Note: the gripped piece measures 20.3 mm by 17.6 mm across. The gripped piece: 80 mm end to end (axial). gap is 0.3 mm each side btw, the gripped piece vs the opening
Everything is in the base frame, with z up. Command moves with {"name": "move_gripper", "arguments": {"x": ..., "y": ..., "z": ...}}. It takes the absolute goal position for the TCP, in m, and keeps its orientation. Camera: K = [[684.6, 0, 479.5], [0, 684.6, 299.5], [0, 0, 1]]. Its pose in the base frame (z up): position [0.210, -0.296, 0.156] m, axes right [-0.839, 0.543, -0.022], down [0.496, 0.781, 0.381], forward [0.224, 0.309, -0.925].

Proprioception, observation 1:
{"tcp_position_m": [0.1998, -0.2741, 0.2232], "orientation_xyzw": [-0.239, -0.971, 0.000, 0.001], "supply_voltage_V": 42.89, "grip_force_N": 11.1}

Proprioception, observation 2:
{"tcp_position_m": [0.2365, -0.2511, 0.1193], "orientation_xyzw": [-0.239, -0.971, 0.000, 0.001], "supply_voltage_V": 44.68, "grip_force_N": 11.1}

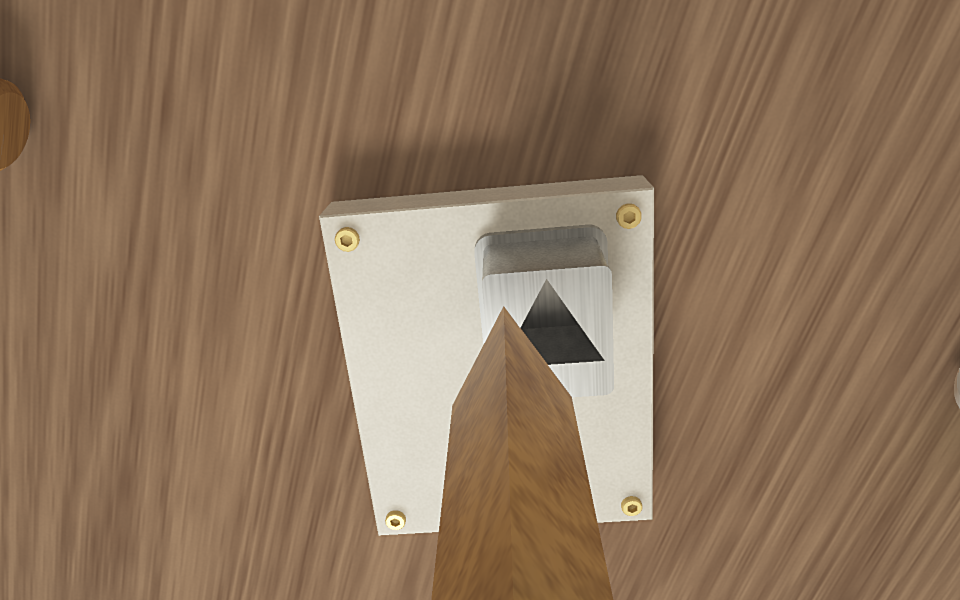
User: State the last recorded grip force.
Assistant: 11.1 N

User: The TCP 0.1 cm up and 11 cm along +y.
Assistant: {"name": "move_gripper", "arguments": {"x": 0.2365, "y": -0.1411, "z": 0.1203}}

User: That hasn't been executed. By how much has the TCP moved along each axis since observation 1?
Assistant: [0.0367, 0.0230, -0.1039]

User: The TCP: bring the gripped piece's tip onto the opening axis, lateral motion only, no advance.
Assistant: {"name": "move_gripper", "arguments": {"x": 0.2315, "y": -0.2433, "z": 0.1193}}
